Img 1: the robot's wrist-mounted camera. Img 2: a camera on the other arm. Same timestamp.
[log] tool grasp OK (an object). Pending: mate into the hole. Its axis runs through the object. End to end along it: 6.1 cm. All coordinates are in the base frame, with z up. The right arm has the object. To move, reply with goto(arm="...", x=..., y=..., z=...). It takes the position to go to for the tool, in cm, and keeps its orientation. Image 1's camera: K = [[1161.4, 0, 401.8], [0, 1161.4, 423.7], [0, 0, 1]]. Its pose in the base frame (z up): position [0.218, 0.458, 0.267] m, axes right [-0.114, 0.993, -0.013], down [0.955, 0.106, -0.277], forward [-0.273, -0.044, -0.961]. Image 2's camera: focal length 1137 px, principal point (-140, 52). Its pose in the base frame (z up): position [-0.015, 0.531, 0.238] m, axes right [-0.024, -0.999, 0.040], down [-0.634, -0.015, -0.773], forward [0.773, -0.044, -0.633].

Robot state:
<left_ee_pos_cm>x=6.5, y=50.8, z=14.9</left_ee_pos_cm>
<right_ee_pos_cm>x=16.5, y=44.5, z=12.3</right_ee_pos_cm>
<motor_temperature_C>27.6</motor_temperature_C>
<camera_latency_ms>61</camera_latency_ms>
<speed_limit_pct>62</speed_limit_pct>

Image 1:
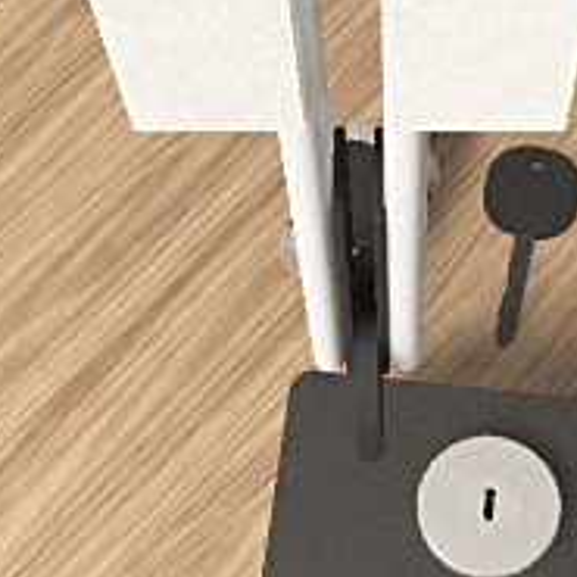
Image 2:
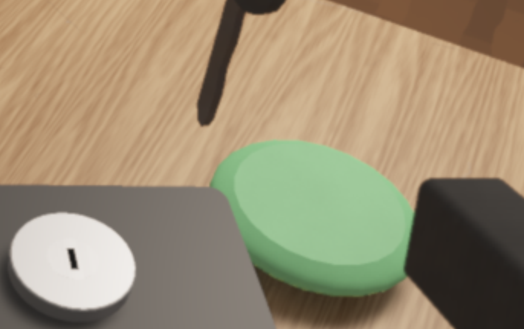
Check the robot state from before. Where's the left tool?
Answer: x=6.5, y=50.8, z=14.9
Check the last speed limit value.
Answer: 62%
